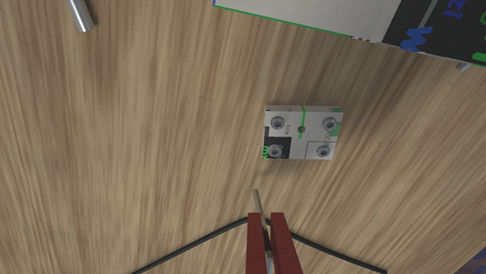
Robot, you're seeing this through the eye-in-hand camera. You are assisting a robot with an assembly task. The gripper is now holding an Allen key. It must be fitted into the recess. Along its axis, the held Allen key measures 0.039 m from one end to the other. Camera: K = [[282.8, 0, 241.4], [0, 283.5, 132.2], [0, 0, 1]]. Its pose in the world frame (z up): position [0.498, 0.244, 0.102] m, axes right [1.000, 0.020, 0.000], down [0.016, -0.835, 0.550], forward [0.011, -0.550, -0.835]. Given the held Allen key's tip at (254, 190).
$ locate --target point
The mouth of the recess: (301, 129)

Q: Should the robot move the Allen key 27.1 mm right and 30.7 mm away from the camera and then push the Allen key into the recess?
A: No. That move goes the wrong way. Tilt the Allen key's tail end 7° left, pivoting on its leading end. Move the Allen key 27.1 mm right and 30.7 mm toward the camera. Then push it straight in.
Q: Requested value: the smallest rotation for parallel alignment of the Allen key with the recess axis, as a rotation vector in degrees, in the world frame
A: [0, -7, 0]
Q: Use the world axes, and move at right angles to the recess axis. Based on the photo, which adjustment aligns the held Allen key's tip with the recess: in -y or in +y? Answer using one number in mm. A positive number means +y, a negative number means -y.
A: 35.7
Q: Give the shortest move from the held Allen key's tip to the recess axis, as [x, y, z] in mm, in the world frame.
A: [20.1, 35.7, 0.0]
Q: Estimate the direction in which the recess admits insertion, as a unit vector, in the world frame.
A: [0.00, 0.00, -1.00]
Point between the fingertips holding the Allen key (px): (265, 226)
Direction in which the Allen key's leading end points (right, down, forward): [-0.12, -0.55, 0.82]
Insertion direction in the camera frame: [0.00, -0.55, 0.83]
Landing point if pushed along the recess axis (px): (254, 185)
